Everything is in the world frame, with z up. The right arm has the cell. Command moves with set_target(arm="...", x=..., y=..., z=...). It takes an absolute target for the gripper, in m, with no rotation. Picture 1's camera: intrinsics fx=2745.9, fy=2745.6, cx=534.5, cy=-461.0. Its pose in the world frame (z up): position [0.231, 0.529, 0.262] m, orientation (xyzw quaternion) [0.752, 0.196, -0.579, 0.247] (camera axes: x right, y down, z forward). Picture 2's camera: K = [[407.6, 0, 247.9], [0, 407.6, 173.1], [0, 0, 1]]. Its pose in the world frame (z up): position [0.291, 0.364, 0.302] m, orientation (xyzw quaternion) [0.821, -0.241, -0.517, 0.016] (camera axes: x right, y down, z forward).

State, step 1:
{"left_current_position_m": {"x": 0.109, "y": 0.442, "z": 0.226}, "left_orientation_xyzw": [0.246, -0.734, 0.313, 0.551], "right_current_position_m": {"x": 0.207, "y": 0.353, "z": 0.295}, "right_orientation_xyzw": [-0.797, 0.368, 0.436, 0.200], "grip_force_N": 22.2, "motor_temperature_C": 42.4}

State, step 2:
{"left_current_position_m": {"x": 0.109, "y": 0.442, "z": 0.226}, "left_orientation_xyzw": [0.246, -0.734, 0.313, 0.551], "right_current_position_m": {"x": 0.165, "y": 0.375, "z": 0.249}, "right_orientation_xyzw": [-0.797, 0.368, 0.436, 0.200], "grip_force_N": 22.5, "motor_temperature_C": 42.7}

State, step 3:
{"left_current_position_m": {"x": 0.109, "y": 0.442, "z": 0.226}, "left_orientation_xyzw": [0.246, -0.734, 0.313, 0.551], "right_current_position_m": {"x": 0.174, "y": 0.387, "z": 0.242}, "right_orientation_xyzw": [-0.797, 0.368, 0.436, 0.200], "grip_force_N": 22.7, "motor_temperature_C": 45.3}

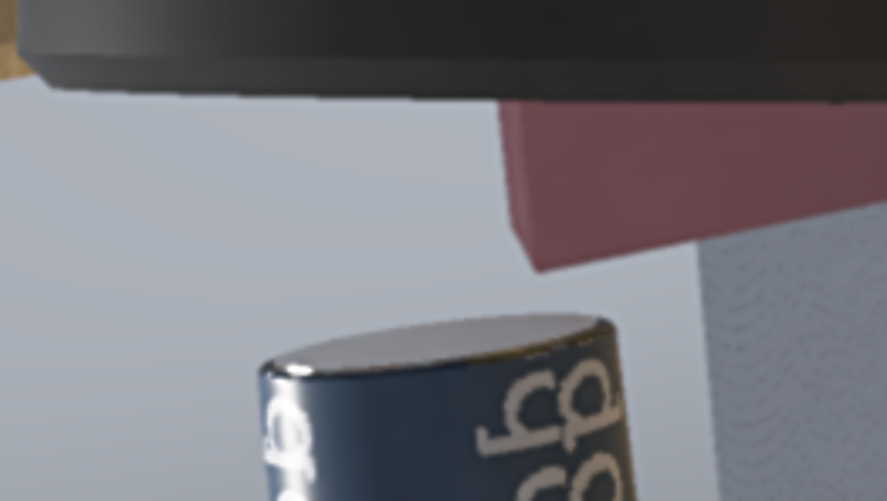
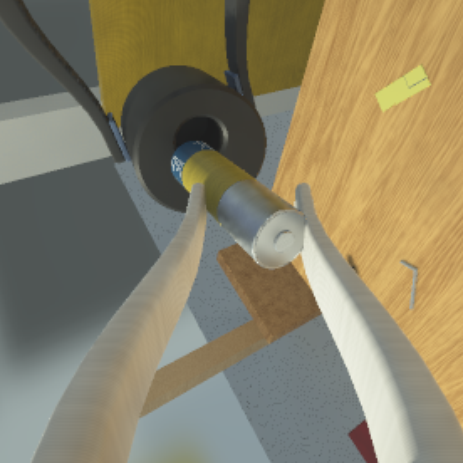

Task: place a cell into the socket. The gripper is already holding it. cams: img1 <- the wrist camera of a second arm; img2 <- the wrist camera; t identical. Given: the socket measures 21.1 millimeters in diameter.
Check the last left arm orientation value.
[0.246, -0.734, 0.313, 0.551]
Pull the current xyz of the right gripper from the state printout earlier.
{"x": 0.174, "y": 0.387, "z": 0.242}
